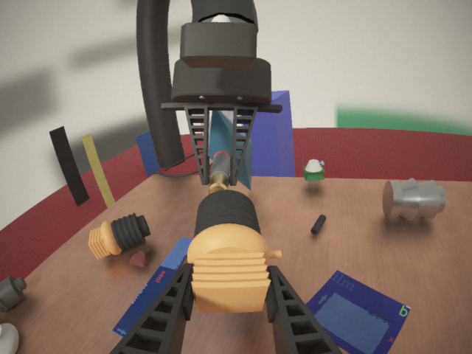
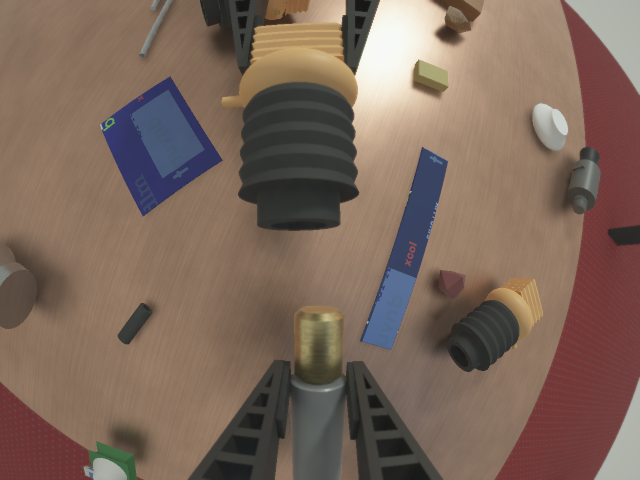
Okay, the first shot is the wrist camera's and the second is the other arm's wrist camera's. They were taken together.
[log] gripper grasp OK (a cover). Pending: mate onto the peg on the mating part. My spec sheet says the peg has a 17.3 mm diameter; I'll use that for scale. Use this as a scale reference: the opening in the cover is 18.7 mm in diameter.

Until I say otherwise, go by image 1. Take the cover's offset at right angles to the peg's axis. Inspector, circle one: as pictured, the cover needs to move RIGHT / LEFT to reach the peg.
Left

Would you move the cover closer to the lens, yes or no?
No

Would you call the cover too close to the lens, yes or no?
Yes

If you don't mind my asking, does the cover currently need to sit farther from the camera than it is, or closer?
farther

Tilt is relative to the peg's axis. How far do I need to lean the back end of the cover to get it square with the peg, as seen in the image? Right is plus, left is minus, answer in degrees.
-2°

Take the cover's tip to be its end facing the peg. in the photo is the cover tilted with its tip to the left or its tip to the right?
left

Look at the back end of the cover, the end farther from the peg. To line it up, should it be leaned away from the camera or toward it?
Toward it

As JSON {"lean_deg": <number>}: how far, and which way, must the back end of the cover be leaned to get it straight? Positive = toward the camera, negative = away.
{"lean_deg": 4}
